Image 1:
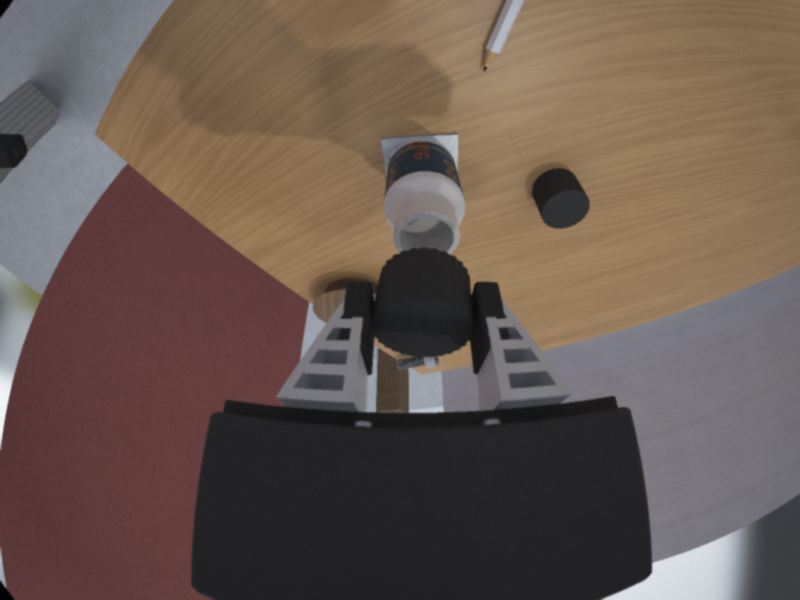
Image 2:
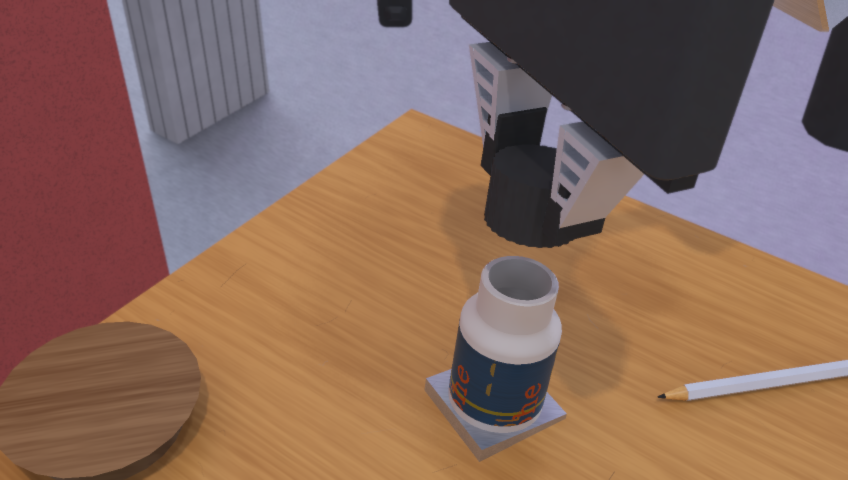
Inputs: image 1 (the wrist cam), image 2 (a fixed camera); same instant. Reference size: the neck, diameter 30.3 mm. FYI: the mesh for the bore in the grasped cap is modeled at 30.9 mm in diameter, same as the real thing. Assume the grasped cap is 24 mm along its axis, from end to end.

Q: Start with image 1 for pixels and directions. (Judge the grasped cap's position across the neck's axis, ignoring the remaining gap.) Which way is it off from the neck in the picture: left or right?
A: Left
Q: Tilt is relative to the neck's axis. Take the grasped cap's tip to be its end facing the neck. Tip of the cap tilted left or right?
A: Right
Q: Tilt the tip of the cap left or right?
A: Left
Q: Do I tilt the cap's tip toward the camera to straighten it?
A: Yes.
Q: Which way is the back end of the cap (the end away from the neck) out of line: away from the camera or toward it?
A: Toward it
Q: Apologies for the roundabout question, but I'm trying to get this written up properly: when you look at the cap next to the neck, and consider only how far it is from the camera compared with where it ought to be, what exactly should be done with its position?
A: Move it farther from the camera
